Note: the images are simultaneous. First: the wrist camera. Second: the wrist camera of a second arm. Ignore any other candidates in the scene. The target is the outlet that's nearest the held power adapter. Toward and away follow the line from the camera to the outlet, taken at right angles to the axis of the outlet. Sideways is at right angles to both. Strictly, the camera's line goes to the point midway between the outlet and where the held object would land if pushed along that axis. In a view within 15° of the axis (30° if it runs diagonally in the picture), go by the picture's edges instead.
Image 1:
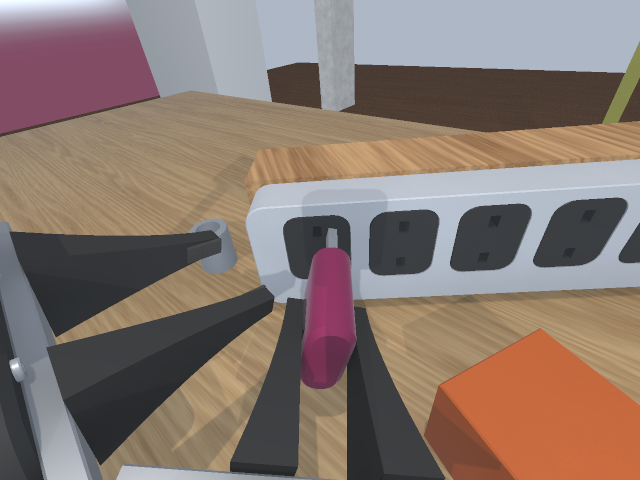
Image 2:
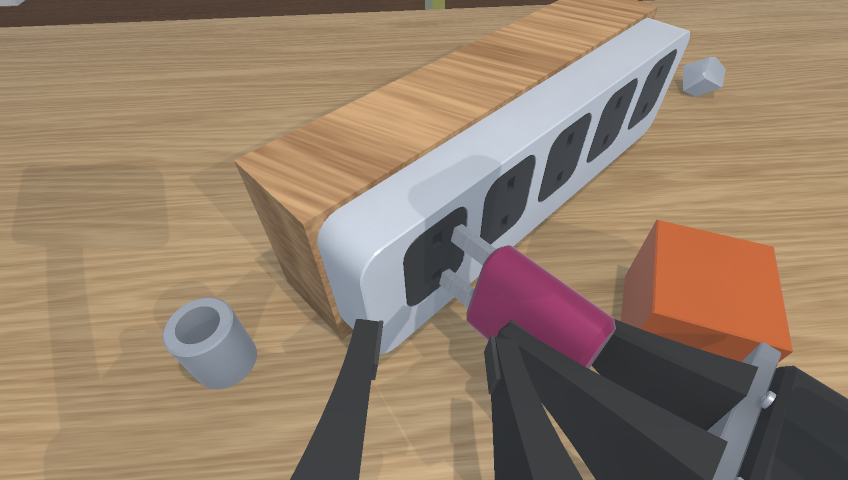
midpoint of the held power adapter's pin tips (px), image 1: (326, 251)
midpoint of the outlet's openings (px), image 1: (318, 250)
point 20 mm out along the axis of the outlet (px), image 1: (317, 278)
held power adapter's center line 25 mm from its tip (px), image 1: (326, 287)
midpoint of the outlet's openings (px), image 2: (437, 259)
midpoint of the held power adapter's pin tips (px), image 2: (449, 254)
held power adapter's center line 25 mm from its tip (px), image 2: (499, 294)
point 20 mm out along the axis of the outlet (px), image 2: (476, 290)
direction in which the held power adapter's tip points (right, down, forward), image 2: [-0.68, -0.54, 0.48]
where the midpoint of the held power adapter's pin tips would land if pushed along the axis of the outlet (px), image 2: (445, 251)
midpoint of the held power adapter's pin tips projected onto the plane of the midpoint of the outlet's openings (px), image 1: (326, 248)

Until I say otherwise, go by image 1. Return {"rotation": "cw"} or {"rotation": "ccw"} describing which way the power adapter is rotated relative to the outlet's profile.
{"rotation": "cw"}

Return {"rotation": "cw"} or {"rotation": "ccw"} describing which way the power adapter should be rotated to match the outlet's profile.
{"rotation": "ccw"}

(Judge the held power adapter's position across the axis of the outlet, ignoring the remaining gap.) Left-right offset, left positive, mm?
-4.2 mm

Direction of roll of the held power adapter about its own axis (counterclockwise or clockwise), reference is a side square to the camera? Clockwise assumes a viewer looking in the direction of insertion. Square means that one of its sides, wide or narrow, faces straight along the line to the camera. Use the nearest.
clockwise

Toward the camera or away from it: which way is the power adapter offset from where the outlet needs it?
Toward

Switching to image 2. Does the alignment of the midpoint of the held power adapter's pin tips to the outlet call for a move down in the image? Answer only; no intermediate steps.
yes

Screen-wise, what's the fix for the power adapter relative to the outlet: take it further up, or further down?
Take it further down on the screen.
